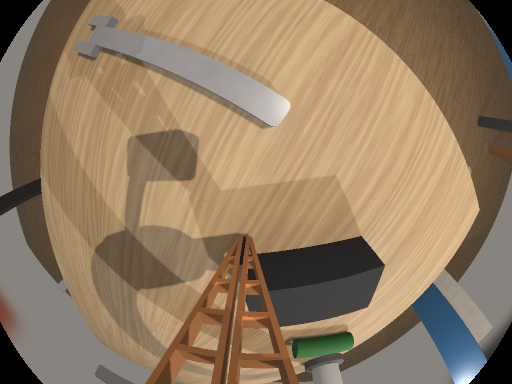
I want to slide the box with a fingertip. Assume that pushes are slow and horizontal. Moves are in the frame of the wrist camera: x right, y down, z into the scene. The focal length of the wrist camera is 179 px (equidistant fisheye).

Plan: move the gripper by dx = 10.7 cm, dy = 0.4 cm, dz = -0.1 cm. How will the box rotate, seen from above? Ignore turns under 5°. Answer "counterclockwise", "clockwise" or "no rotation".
no rotation

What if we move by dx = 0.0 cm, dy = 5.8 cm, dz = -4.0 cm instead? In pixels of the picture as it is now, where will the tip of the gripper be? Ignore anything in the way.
(243, 332)

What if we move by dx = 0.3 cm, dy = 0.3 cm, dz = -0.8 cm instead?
(247, 245)

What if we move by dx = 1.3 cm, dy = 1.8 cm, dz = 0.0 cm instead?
(261, 260)
